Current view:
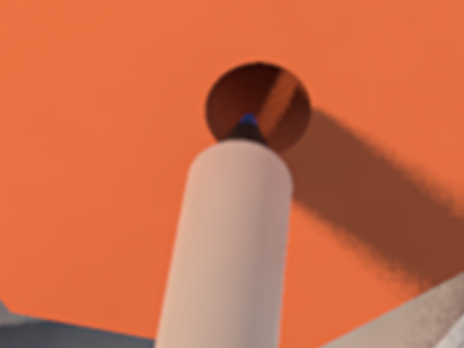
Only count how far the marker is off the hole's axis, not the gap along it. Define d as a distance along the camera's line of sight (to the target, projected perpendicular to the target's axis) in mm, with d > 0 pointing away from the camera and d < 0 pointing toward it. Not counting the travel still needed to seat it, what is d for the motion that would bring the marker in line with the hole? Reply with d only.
-0.8
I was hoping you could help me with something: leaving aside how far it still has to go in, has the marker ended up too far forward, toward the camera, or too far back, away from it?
back
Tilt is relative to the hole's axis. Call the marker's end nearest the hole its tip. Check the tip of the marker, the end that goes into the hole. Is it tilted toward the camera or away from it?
Toward the camera
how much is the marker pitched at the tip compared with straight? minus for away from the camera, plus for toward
+5°
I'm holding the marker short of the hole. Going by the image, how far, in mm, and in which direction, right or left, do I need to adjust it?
1.2 mm, right
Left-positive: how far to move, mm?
-1.2 mm
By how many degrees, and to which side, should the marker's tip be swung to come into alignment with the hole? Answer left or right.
6 degrees, left
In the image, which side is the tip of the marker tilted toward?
Right
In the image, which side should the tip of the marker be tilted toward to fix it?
Left
